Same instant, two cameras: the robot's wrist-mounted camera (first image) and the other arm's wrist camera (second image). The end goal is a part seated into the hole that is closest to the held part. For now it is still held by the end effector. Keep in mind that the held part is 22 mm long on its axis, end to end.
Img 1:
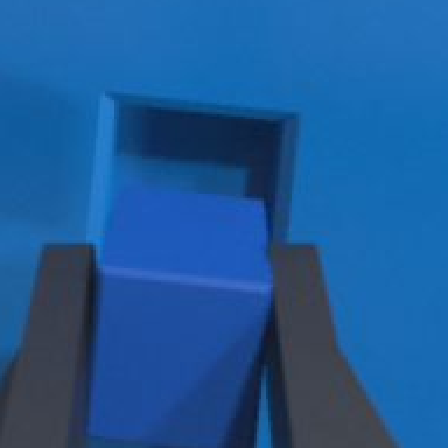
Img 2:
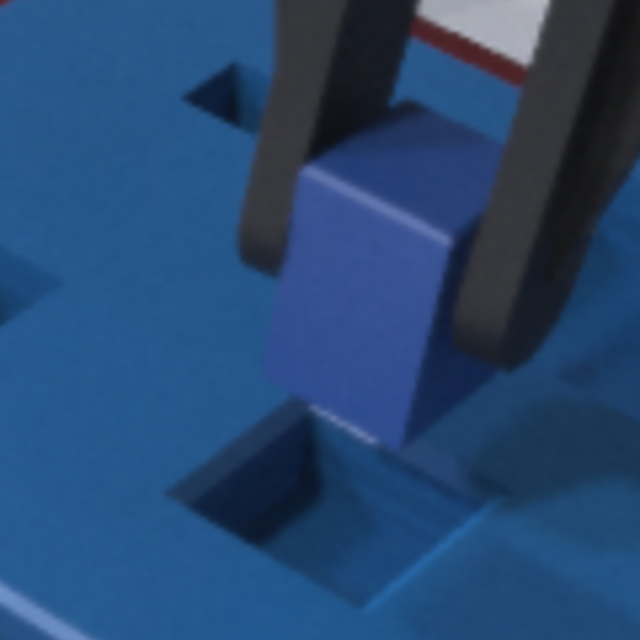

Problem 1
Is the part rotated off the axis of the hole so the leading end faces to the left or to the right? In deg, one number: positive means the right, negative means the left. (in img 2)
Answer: 0.1
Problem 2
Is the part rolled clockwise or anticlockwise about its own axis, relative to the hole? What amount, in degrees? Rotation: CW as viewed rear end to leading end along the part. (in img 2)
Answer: 0.0 degrees
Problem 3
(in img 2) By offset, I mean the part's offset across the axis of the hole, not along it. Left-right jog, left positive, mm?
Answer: 1.1 mm
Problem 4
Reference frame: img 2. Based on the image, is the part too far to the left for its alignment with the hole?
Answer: No
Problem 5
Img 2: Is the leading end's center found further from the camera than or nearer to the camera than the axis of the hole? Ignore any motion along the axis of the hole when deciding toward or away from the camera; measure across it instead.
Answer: Further
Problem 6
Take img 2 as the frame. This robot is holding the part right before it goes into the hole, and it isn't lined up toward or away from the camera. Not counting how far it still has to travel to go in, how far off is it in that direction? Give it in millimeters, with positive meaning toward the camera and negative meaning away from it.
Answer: -2.0 mm
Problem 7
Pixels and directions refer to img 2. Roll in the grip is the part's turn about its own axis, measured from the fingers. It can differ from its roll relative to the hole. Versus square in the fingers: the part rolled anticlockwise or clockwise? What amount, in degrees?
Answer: Clockwise, 5.8 degrees
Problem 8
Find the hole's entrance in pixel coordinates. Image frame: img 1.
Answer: [190, 201]
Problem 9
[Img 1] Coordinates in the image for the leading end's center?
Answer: [184, 261]
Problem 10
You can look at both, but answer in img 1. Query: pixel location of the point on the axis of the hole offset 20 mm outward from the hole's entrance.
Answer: [184, 272]
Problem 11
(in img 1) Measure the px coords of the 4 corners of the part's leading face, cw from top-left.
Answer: [125, 187], [257, 203], [244, 335], [111, 319]
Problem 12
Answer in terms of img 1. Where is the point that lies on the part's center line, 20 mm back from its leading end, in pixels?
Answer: [177, 352]
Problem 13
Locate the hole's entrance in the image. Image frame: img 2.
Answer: [338, 492]
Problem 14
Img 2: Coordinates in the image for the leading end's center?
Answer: [377, 379]
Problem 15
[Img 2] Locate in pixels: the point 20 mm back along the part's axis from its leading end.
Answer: [423, 185]
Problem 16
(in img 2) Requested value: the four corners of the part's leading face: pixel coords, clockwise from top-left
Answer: [267, 380], [360, 311], [487, 378], [396, 451]
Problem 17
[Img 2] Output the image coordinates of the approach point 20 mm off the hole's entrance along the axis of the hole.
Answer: [380, 312]
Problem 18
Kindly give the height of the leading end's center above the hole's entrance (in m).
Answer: 0.0116 m
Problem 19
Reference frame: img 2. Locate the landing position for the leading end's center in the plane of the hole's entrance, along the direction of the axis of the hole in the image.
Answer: [354, 481]
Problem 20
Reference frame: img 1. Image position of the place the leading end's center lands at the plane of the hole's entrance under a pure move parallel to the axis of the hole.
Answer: [187, 221]
